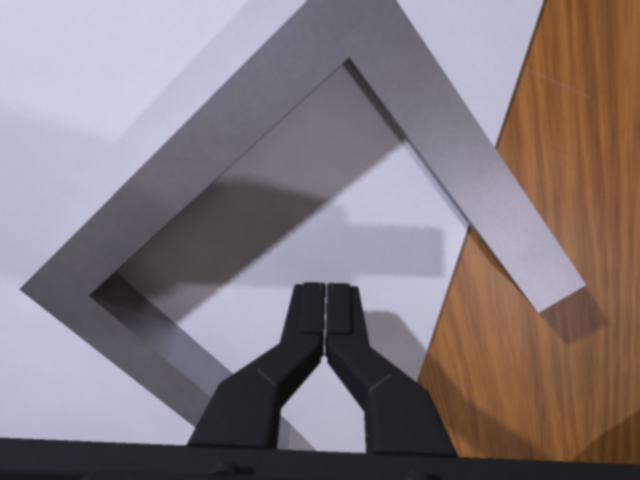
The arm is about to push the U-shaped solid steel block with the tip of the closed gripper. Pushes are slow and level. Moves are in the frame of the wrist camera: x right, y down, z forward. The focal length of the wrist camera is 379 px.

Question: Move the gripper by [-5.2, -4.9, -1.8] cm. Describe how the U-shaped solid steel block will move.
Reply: It slides along with almost no turn.
